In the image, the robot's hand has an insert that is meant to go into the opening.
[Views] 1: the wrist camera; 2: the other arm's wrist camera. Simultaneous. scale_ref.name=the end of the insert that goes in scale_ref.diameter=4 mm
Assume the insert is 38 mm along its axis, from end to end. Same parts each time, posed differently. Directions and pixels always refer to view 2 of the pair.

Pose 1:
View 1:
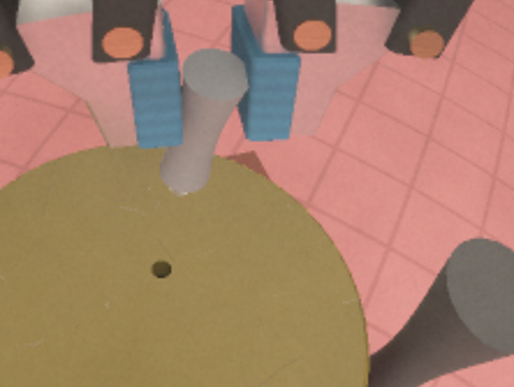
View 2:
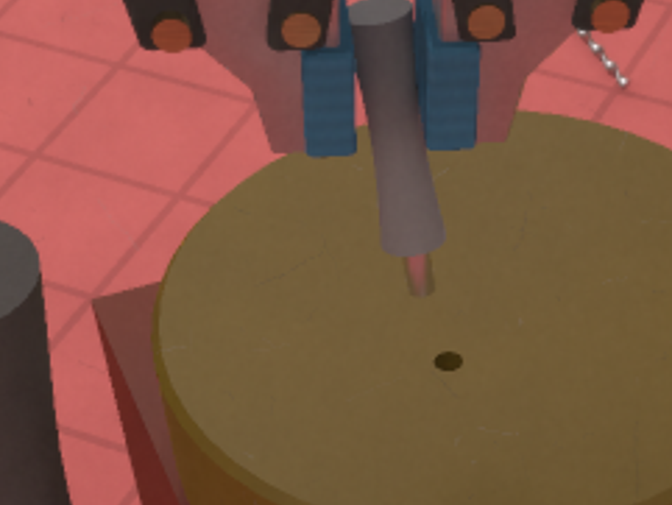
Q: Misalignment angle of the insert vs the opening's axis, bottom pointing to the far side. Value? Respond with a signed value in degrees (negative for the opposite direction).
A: -10.6

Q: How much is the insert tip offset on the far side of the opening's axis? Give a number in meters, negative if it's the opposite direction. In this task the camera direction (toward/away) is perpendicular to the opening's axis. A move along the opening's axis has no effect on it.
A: -0.0082

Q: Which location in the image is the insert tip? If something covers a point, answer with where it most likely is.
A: [422, 290]

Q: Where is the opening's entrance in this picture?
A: [448, 361]

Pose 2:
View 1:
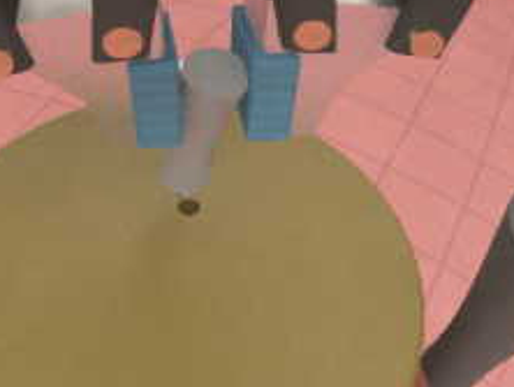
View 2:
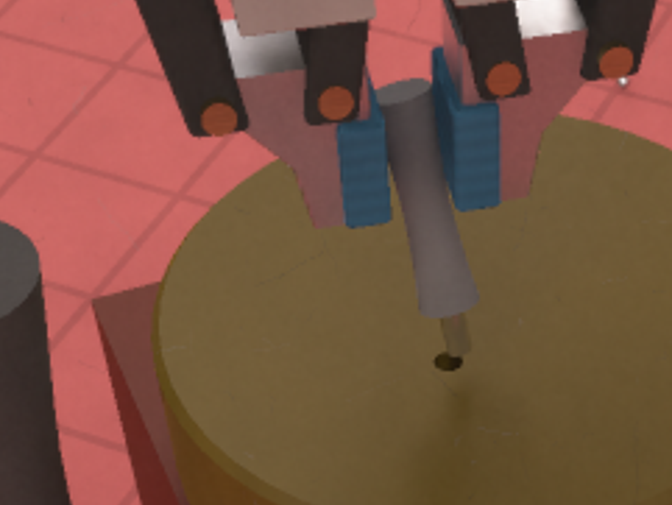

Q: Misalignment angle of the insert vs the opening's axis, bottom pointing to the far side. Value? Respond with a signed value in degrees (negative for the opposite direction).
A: -15.8

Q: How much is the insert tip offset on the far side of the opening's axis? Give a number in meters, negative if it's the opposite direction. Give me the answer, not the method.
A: -0.0017

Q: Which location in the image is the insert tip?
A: [460, 350]

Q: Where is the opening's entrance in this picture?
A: [448, 361]
